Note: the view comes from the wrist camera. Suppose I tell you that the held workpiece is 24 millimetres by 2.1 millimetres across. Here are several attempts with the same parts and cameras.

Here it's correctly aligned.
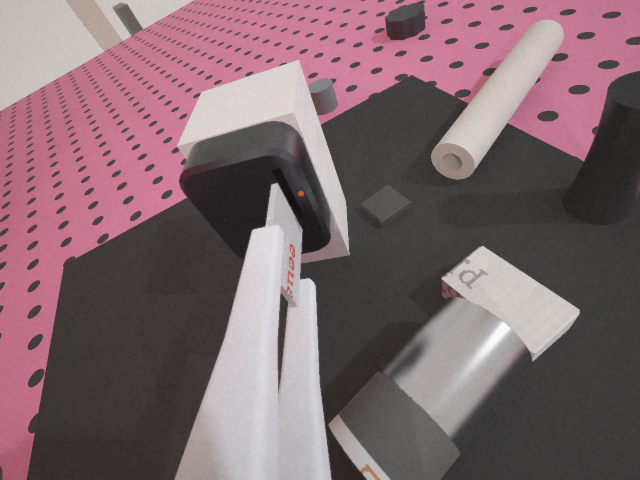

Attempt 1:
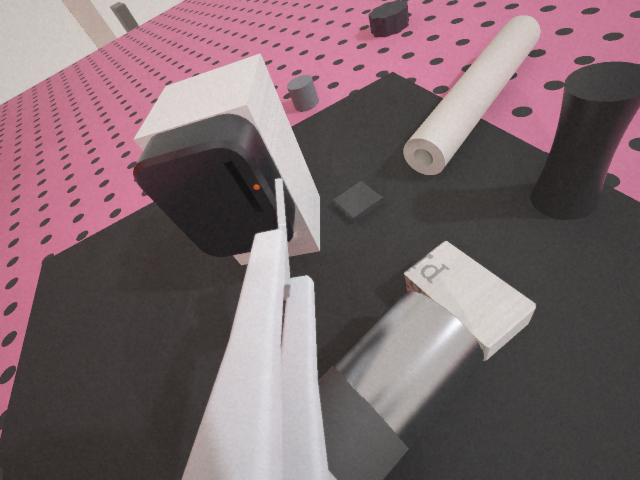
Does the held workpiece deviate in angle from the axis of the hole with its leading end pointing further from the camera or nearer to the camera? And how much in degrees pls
Nearer, 17.0°
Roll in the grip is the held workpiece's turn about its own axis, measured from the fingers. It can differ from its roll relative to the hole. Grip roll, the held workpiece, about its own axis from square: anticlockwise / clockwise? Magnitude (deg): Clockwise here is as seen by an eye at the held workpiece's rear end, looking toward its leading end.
Clockwise, 21.4°
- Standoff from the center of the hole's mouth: 8.7 mm

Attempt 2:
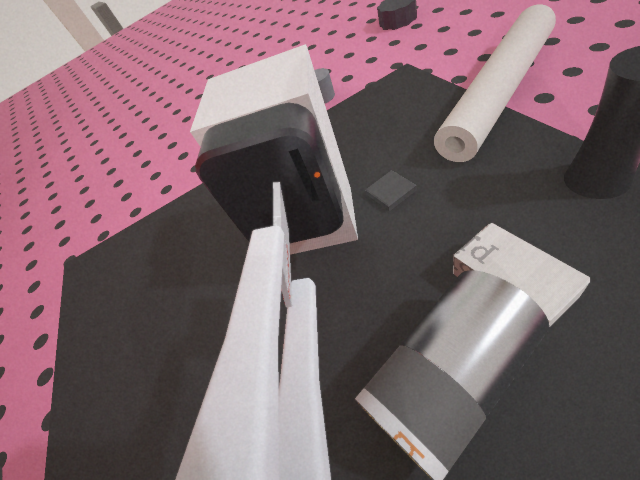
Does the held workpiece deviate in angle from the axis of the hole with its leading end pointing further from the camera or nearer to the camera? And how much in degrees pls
Nearer, 0.2°
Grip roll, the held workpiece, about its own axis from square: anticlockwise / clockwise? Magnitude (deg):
Clockwise, 14.3°
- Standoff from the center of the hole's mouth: 12.4 mm

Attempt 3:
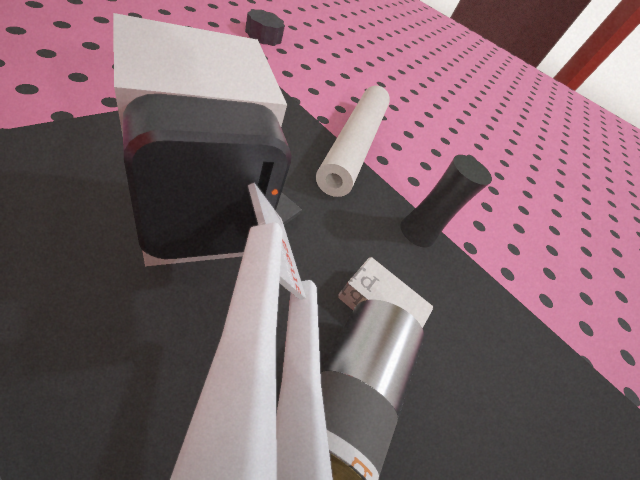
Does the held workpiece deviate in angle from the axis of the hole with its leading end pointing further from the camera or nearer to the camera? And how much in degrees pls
Nearer, 2.8°
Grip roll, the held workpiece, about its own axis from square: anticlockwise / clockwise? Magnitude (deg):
Anticlockwise, 1.3°
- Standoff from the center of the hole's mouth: 1.0 mm

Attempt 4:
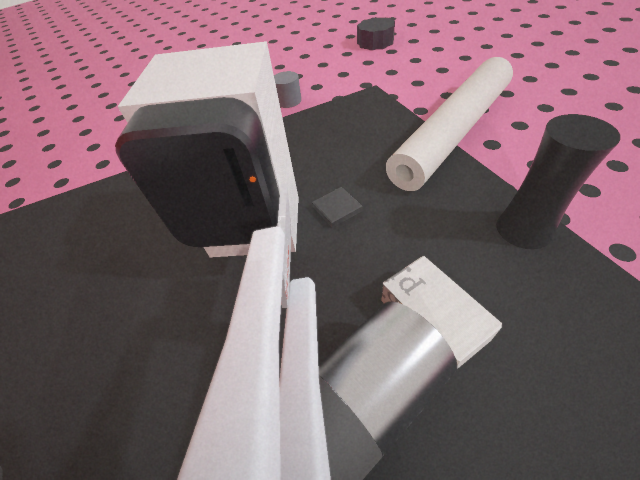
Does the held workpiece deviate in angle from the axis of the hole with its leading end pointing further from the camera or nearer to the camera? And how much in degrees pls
Further, 0.5°
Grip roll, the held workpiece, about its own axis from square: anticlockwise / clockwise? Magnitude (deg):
Clockwise, 17.6°
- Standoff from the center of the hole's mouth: 5.5 mm

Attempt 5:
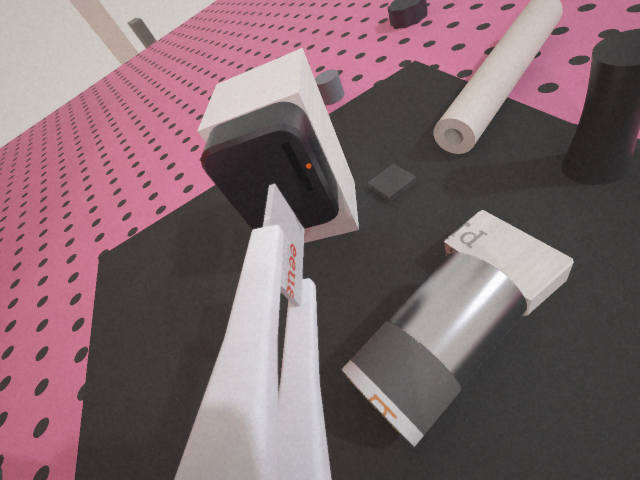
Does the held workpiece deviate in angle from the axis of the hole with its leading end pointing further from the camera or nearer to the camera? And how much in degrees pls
0.0°
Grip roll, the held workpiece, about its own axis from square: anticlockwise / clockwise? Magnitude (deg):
Anticlockwise, 4.2°
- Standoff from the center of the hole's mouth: 24.5 mm

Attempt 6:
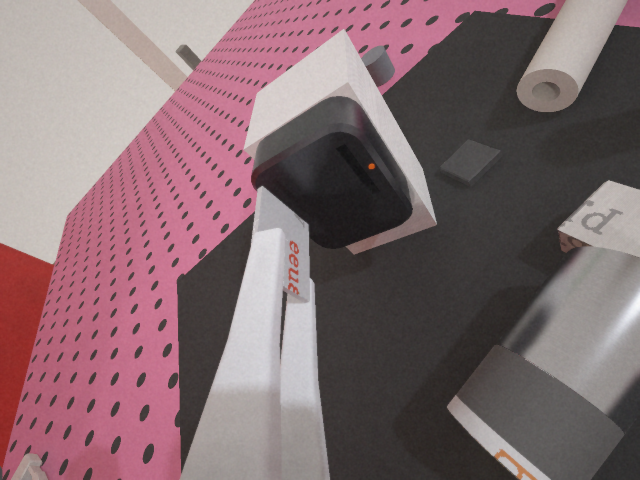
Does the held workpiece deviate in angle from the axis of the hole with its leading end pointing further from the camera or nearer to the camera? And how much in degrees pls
Further, 2.1°
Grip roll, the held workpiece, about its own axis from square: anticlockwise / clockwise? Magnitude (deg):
Anticlockwise, 19.8°
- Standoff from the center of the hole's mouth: 8.8 mm

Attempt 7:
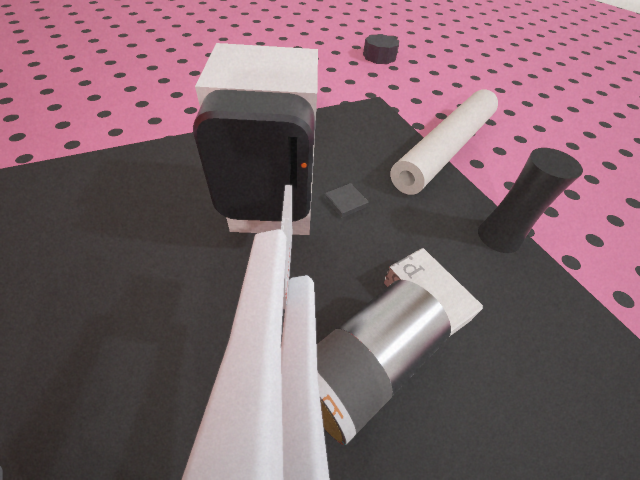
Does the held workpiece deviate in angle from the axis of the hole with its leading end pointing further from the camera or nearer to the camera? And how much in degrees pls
0.0°
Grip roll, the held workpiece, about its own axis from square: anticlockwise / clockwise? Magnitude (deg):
Clockwise, 20.3°
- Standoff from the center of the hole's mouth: 26.1 mm
